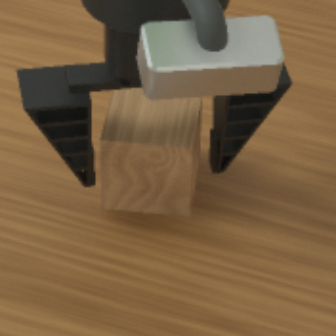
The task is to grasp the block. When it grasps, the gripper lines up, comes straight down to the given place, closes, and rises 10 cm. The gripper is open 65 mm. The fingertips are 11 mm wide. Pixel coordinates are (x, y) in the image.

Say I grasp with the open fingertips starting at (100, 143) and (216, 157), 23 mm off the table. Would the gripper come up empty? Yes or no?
No
